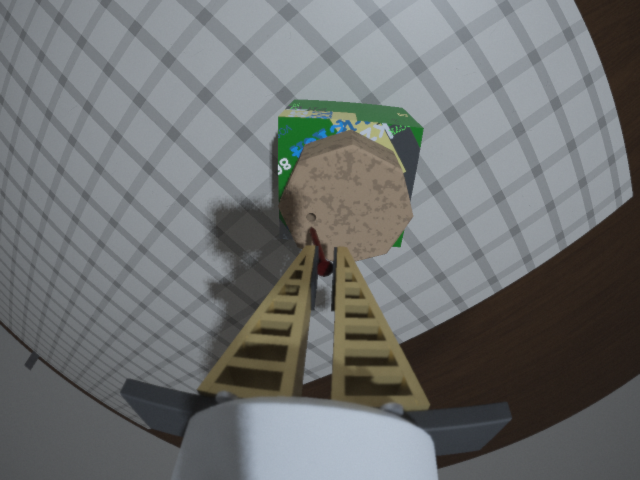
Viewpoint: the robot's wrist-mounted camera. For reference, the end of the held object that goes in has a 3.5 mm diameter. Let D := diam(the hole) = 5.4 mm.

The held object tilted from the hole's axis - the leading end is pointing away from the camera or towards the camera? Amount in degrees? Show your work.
Leading end at (311, 226)
30 mm back along its center line: (320, 255)
If it were straight, that would be at (305, 261)
The difference has a component of 7.5 px towards the camera
At about 1.75 px/mm, that's 7.5 / 1.75 = 4.3 mm
Its rear end leans asin(4.3 / 30) = 8° that way, so its leading end points away from the camera
So: away, 8°

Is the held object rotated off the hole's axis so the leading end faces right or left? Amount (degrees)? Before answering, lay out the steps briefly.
Leading end at (311, 226)
30 mm back along its center line: (320, 255)
If it were straight, that would be at (305, 261)
The difference has a component of 13.5 px right
At about 2.21 px/mm, that's 13.5 / 2.21 = 6.1 mm
Its rear end leans asin(6.1 / 30) = 12° that way, so its leading end points left
So: left, 12°

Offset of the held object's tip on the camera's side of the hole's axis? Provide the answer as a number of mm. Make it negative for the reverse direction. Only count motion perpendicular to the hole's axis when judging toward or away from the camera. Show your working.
Leading end at (311, 226), hole at (311, 217)
Gap along the axis ≈ 1.6 mm
Pushed straight in, it lands at (311, 225)
Its miss has a component of 7.9 px away from the camera
Scale that way ≈ 1.61 px/mm
Offset = 7.9 / 1.61 = 4.9 mm
So: -4.9

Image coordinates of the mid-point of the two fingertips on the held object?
(326, 259)

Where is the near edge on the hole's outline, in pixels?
(311, 213)

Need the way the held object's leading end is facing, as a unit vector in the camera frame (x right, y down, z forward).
[-0.16, -0.46, 0.87]

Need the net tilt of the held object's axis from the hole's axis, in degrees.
14°
